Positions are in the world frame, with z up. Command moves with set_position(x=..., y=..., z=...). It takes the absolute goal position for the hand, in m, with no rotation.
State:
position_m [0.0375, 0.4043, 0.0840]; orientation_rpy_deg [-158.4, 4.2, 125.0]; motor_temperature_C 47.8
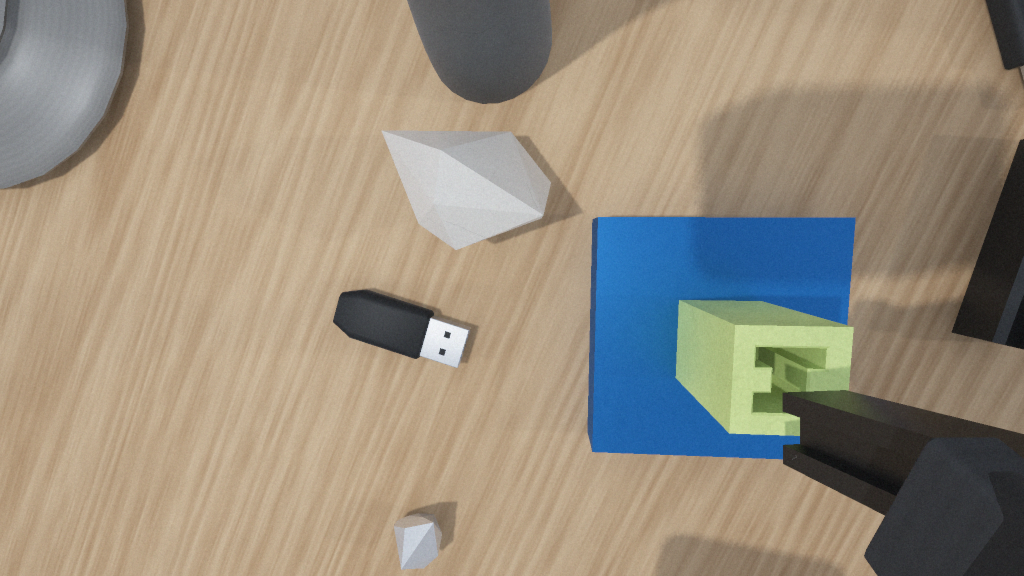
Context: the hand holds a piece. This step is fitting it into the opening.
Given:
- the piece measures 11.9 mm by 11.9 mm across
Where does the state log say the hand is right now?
[0.0375, 0.4043, 0.0840]

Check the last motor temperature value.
47.8 C

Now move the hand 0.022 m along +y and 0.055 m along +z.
set_position(x=0.0375, y=0.4263, z=0.1390)
